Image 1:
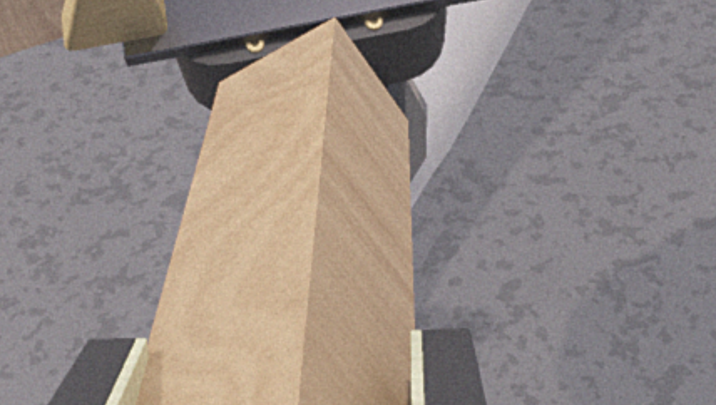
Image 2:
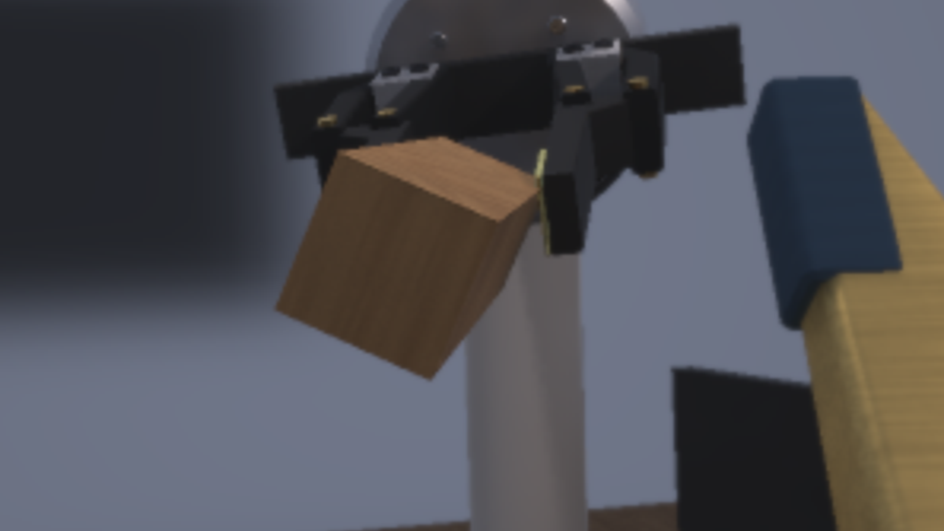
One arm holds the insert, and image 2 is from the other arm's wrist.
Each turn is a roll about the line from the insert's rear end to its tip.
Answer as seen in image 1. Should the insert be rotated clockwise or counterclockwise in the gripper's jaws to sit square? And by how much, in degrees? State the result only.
clockwise, 29.8°
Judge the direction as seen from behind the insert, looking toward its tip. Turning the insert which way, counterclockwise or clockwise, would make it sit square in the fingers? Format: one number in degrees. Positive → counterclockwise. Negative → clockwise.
-29.8
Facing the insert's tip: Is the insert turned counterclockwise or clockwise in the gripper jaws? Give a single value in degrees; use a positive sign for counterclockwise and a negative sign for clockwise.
-29.8
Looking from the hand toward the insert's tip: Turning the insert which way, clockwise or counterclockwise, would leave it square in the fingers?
clockwise
